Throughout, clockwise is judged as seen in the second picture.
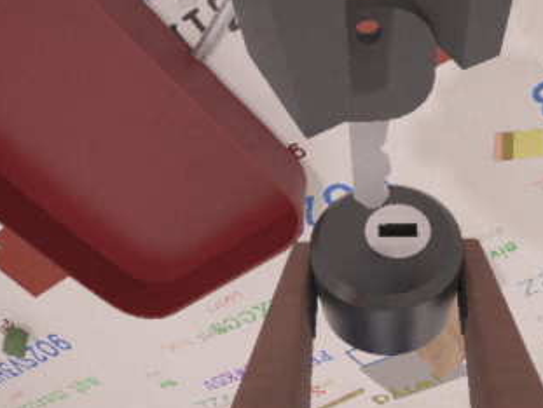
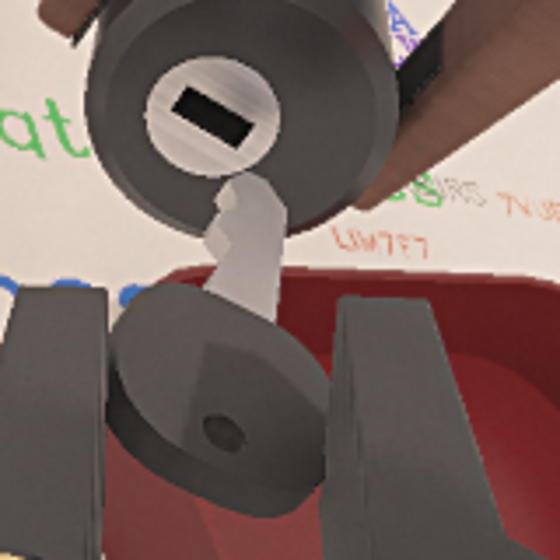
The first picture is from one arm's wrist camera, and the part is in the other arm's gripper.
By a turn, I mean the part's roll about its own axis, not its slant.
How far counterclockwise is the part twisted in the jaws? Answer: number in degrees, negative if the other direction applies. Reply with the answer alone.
-26
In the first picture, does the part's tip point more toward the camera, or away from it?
Away
